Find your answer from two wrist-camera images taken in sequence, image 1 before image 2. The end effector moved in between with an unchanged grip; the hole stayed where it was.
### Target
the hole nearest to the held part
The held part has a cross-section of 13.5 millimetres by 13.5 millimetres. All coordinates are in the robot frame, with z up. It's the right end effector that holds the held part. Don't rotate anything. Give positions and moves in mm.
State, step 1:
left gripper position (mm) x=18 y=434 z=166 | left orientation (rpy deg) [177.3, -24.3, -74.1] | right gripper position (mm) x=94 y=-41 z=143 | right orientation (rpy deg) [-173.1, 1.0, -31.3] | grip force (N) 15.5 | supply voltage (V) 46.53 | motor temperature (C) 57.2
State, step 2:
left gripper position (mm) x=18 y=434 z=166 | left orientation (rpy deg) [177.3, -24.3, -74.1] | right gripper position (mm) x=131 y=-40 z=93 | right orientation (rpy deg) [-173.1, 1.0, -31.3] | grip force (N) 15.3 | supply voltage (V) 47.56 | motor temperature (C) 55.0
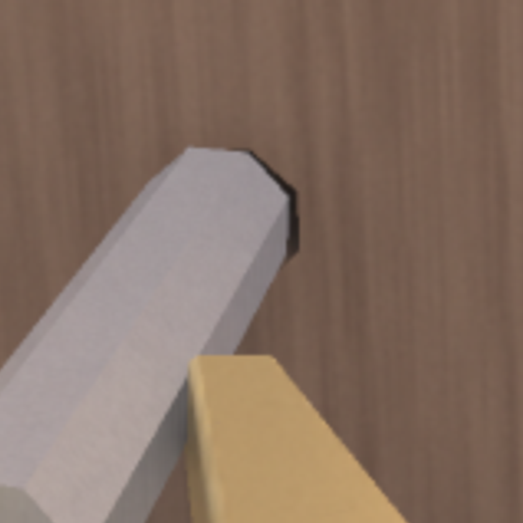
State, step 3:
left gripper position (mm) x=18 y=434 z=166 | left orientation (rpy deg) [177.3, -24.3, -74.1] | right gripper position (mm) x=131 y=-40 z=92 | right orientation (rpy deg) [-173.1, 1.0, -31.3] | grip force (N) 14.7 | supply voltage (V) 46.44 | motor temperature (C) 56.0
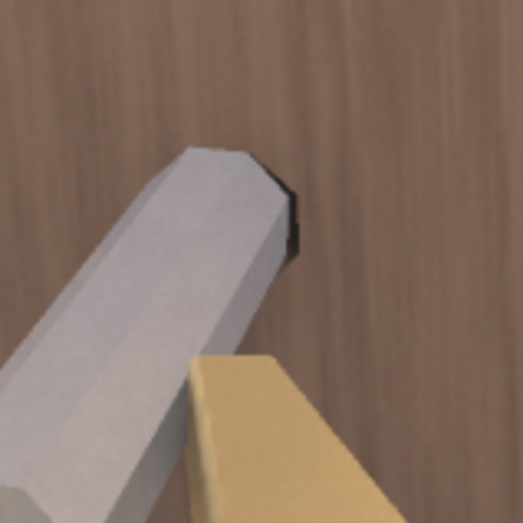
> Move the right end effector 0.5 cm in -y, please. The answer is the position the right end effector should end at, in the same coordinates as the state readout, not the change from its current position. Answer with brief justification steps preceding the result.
Now at x=131 y=-40 z=92
Move by x=0 y=-5 z=0
x: 131 + 0 = 131
y: -40 - 5 = -45
z: 92 + 0 = 92
Final answer: x=131 y=-45 z=92
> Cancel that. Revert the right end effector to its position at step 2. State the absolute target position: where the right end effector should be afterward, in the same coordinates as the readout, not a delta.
x=131 y=-40 z=93
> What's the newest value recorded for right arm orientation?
[-173.1, 1.0, -31.3]
